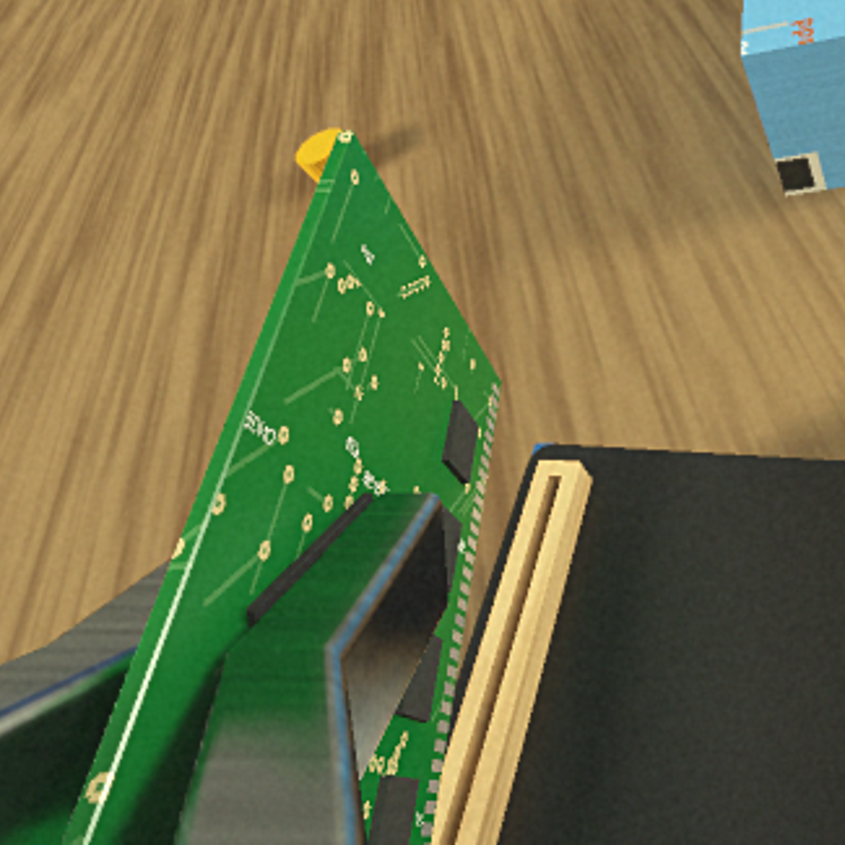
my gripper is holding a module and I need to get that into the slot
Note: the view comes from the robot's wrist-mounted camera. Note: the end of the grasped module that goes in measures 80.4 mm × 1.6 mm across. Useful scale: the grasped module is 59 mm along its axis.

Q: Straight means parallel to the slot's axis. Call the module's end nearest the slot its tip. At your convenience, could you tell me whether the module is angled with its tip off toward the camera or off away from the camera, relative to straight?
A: Away
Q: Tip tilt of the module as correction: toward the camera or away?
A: As correction, the tip should be tilted 7.0° toward the camera.
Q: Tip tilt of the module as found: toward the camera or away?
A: As found, the tip is tilted 7.0° away from the camera.
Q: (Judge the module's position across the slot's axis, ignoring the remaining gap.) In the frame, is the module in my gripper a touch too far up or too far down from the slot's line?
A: up
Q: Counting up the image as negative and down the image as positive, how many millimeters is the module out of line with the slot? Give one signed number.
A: -10 mm
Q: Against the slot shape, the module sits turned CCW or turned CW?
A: CCW
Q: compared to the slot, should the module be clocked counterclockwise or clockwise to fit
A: clockwise
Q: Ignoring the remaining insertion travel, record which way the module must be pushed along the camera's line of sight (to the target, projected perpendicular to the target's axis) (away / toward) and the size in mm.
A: Toward, 2 mm
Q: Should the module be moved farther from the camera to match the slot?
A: No
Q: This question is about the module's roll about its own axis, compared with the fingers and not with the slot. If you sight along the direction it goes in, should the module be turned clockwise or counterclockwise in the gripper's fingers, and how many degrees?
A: Clockwise, 5.0 degrees
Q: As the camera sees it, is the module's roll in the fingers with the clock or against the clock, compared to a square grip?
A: against the clock
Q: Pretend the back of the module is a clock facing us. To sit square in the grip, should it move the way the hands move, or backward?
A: It should move the way the hands move, 5.0°.
